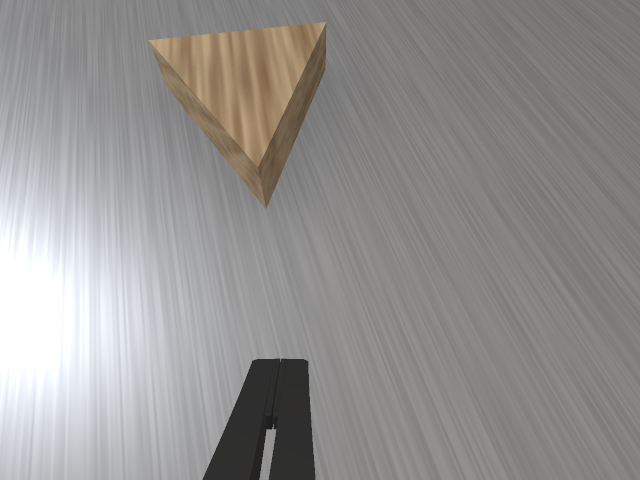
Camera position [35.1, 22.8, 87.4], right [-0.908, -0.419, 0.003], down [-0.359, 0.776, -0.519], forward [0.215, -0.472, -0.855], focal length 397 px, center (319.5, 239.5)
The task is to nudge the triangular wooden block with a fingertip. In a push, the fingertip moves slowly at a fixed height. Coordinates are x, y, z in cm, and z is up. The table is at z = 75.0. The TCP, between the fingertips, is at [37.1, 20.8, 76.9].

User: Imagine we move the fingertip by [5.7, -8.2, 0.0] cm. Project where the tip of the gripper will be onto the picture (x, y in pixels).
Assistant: [248, 107]

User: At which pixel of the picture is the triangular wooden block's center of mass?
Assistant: [248, 93]

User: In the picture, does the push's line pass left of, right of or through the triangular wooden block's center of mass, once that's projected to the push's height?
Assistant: Through it

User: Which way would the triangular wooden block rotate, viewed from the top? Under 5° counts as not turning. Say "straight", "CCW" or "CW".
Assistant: straight

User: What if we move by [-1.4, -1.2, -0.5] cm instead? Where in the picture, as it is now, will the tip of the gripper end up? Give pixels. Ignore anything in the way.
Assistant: [349, 350]

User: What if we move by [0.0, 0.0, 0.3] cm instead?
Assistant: [279, 362]

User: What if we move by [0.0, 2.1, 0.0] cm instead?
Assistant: [238, 448]
